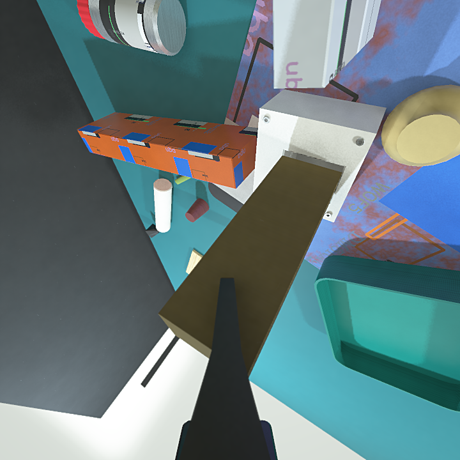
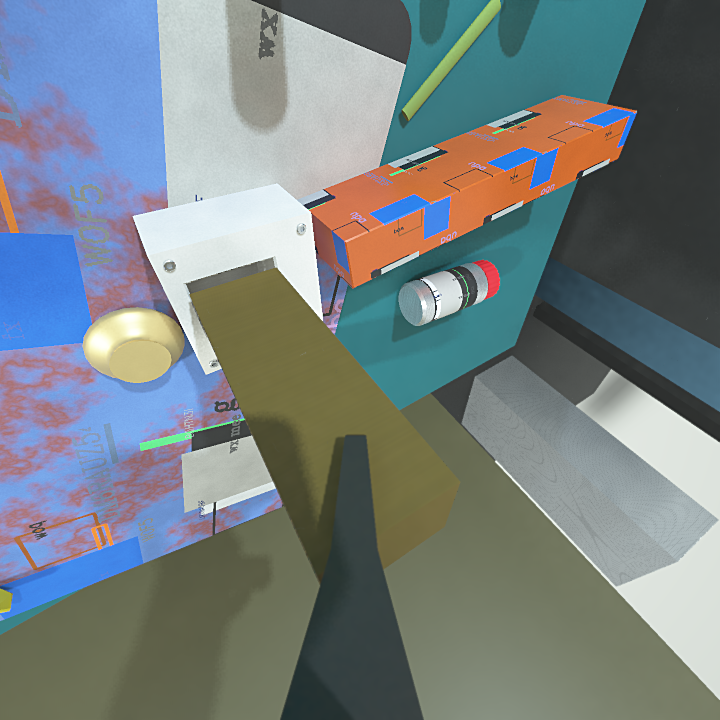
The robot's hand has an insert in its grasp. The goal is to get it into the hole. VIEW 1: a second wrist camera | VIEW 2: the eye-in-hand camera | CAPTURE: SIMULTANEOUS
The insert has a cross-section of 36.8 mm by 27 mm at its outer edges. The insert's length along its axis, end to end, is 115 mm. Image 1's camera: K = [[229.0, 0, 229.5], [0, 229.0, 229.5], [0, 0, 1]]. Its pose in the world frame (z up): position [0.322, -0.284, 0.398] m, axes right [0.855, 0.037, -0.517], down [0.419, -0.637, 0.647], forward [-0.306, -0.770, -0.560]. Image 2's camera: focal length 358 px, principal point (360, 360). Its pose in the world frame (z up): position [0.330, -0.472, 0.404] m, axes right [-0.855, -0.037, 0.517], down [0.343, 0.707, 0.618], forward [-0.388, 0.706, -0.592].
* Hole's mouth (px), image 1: (307, 177)
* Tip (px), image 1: (305, 181)
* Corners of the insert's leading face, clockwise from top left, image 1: (282, 155), (342, 172), (328, 206), (276, 188)
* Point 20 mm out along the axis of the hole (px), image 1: (296, 193)
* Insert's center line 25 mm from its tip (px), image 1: (291, 205)
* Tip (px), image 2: (243, 306)
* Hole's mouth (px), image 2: (240, 298)
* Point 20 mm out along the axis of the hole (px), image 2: (255, 322)
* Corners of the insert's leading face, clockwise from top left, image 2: (188, 294), (276, 267), (287, 317), (211, 345)
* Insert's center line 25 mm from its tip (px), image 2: (262, 338)
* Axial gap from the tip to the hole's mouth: 6 mm
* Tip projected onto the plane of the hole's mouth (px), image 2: (238, 299)
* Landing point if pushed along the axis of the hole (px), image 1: (308, 176)
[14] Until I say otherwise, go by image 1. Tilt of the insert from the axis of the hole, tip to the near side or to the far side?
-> Near side
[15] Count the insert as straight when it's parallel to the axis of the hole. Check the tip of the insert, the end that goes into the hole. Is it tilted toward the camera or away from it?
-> Toward the camera
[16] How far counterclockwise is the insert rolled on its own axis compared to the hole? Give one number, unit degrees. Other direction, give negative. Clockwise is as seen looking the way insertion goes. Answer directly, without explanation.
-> 0
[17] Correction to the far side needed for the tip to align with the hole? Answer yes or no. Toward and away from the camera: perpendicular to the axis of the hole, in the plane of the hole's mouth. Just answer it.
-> Yes
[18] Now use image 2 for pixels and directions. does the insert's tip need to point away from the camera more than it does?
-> no
